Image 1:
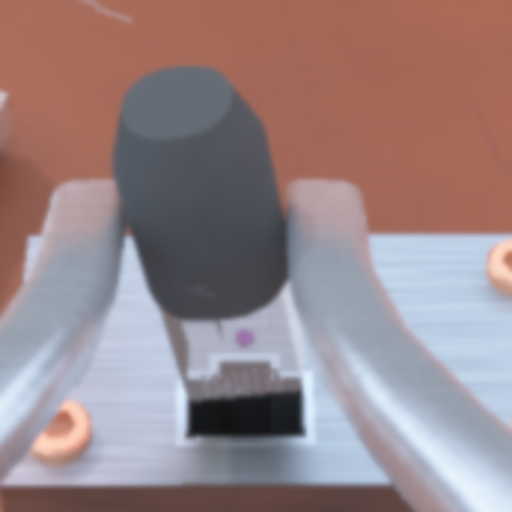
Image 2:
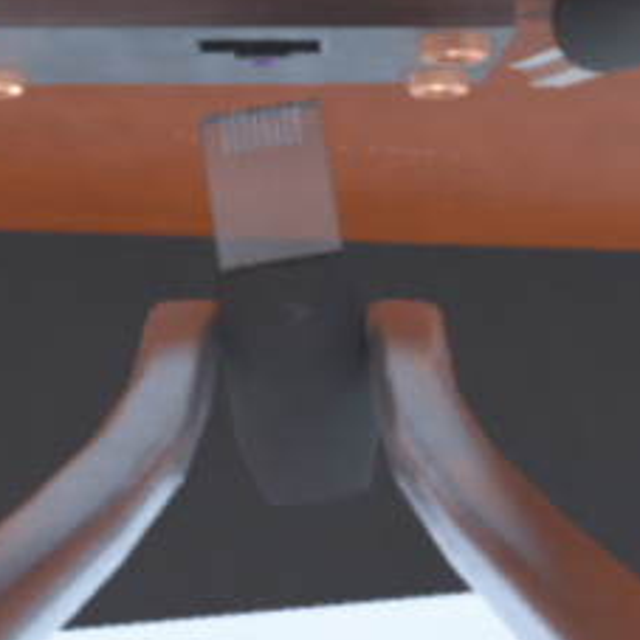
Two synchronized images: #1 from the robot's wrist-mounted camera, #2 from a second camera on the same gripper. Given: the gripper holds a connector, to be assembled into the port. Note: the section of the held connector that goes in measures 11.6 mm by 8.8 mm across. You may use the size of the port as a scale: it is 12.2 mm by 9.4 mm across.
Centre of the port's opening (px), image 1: [245, 407]
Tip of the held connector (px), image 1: [245, 368]
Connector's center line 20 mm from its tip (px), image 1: [211, 235]
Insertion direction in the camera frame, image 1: [0.00, 0.77, 0.64]
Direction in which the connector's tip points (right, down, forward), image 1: [0.16, 0.75, 0.64]
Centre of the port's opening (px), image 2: [259, 46]
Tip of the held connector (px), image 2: [258, 112]
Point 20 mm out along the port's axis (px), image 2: [257, 248]
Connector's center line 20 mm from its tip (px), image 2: [290, 314]
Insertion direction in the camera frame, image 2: [0.00, -0.99, 0.14]
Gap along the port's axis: 6.6 mm
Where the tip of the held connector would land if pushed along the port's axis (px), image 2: [258, 45]
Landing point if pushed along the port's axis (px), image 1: [245, 408]
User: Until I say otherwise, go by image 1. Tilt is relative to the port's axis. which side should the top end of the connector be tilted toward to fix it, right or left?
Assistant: right
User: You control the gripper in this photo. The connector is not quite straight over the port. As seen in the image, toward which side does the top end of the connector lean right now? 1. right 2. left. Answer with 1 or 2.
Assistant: 2
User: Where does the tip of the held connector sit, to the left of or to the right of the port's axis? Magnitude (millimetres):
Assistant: 0.0 mm
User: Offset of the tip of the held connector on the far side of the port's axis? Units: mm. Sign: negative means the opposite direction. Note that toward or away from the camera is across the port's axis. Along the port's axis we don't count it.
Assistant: -0.1
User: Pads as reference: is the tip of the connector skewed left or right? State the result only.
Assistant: Right
